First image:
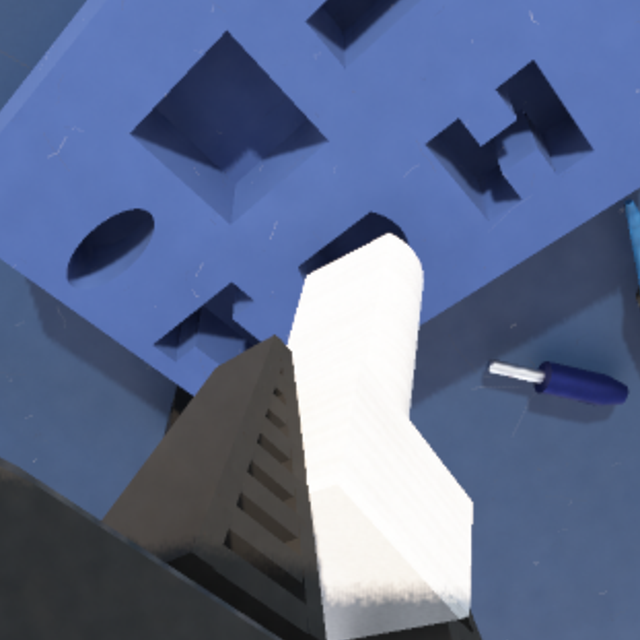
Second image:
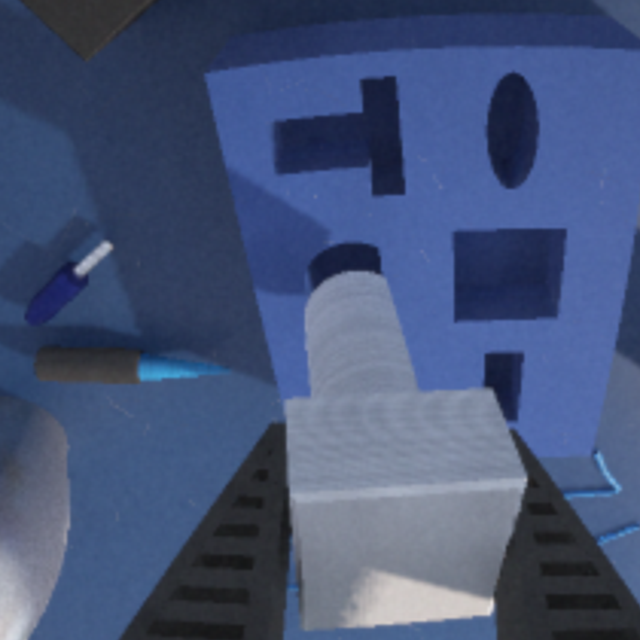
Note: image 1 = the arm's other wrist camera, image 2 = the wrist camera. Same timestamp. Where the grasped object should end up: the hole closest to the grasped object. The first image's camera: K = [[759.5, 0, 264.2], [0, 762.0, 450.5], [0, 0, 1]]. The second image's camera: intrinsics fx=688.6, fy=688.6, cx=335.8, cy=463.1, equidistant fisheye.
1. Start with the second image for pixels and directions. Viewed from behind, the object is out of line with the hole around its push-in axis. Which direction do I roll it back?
Counterclockwise
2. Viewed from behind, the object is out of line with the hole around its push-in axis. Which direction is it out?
Clockwise
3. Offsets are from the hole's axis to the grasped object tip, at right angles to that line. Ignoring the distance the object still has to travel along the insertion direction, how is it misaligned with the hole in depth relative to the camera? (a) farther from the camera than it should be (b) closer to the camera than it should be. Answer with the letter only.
a
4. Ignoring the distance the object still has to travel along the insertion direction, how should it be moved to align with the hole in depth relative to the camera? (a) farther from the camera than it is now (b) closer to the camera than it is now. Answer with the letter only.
b
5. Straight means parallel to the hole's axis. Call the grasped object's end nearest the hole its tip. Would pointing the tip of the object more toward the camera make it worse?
No
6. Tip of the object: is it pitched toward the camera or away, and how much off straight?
Away, 6°
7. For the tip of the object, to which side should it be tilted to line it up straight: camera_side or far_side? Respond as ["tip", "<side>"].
["tip", "camera_side"]
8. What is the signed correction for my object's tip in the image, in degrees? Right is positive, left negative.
7°
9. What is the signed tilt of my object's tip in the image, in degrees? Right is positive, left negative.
-7°
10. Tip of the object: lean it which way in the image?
Right
